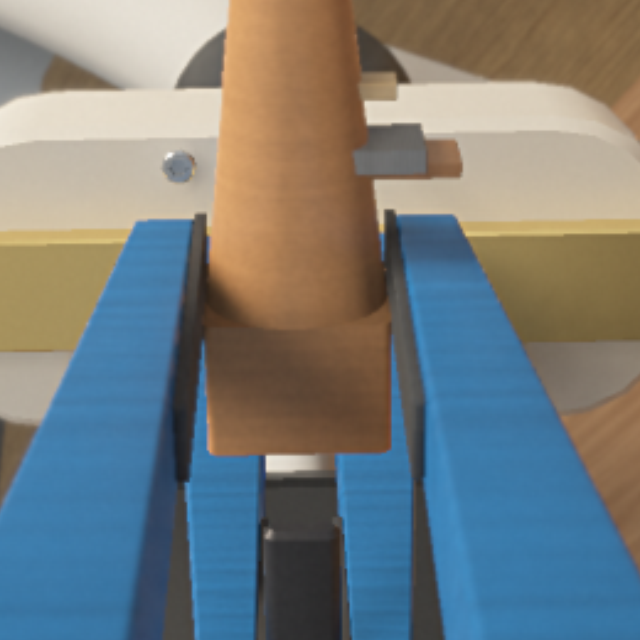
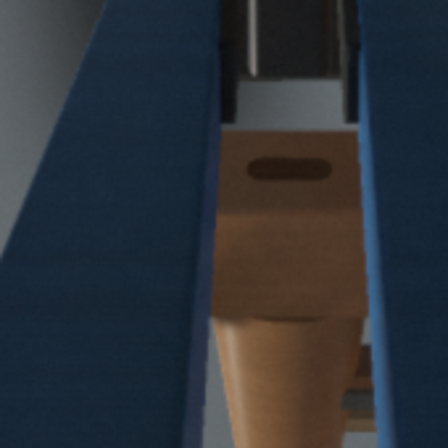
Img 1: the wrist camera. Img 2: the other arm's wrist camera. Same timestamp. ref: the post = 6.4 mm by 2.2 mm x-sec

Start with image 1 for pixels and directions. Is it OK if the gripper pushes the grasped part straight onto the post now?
Yes. It's lined up and straight, so guide it straight on.
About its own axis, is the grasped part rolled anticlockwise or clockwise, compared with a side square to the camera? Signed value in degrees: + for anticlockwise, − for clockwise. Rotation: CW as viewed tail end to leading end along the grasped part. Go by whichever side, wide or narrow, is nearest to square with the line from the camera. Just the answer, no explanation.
0
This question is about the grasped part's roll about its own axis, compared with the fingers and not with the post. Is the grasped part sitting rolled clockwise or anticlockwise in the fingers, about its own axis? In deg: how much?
0°
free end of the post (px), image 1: (301, 526)
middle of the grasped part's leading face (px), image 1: (299, 423)
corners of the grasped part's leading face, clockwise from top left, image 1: (213, 394), (384, 390), (392, 455), (208, 458)
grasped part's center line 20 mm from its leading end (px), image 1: (294, 192)
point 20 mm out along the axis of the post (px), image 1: (297, 308)
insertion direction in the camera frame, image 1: [0.02, 0.93, 0.36]
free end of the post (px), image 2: (289, 72)
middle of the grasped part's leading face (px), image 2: (289, 168)
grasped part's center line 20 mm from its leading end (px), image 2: (289, 348)
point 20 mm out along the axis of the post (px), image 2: (289, 264)
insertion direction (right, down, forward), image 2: [0.00, -0.87, -0.49]
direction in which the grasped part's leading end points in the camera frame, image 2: [0.00, -0.87, -0.48]
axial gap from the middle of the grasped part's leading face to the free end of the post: 9.8 mm
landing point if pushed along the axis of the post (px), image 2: (289, 72)
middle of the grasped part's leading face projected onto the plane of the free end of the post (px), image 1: (301, 527)
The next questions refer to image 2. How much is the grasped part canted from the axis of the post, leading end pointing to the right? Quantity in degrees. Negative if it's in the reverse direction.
0
